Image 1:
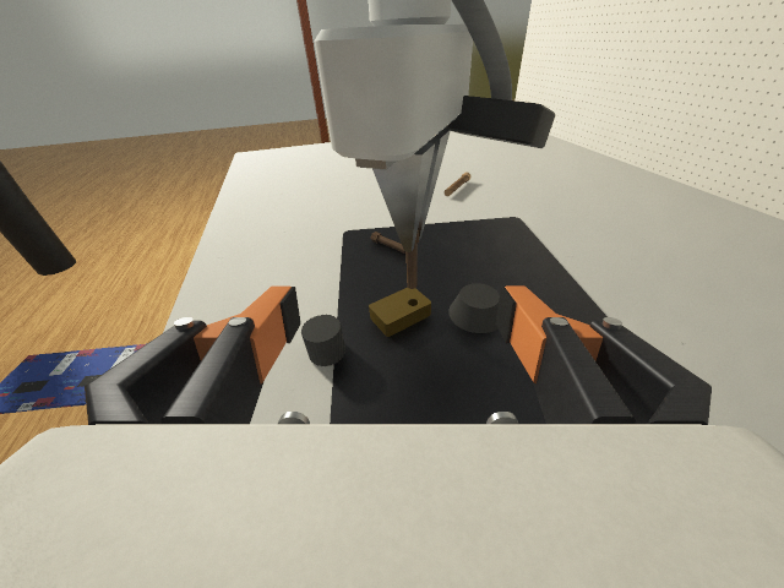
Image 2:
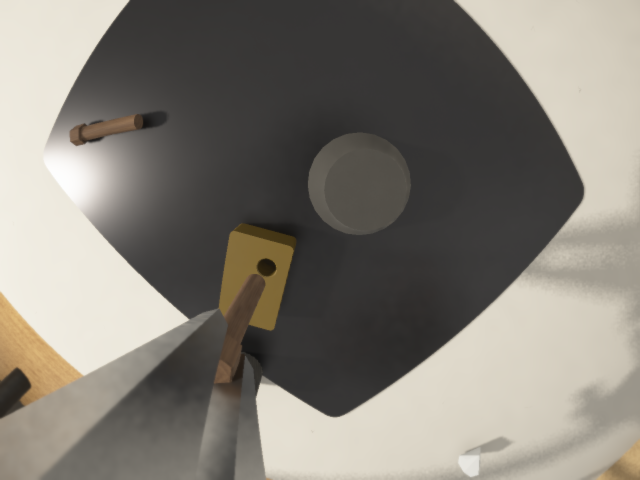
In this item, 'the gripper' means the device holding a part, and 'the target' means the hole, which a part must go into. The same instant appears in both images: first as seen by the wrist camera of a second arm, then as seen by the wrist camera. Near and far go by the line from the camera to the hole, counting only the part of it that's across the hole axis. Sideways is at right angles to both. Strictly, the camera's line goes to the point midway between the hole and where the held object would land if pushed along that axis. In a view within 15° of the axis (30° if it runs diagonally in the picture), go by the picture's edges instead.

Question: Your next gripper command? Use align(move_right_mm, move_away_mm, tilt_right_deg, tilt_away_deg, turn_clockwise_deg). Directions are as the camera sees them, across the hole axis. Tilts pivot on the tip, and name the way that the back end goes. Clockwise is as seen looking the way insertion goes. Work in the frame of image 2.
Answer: align(1.5, -0.3, 0, 0, 0)
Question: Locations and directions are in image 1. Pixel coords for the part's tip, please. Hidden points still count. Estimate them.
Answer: (412, 285)
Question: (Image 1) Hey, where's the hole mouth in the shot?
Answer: (413, 302)
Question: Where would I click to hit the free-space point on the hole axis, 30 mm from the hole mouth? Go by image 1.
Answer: (412, 276)
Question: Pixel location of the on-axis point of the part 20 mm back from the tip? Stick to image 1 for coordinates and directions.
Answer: (411, 267)
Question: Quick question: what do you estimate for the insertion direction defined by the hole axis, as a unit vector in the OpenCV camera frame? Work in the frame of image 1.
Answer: [0.04, 0.77, 0.63]
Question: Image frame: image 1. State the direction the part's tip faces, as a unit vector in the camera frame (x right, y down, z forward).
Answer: [0.04, 0.77, 0.64]
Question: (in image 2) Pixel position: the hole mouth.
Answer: (266, 268)
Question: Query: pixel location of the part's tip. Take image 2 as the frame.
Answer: (255, 283)
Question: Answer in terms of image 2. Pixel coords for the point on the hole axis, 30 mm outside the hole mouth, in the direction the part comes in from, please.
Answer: (252, 295)
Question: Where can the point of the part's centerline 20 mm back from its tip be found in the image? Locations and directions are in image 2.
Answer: (243, 305)
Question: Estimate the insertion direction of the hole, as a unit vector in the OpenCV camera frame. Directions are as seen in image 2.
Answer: [0.02, -0.30, 0.95]
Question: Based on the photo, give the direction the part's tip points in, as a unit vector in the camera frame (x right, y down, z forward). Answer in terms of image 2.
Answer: [0.03, -0.30, 0.95]
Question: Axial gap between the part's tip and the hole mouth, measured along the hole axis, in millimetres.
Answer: 19.0 mm
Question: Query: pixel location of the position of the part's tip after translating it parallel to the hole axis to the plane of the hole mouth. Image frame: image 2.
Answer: (263, 267)
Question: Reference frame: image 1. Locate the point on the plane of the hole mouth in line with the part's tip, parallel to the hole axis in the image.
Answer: (412, 301)
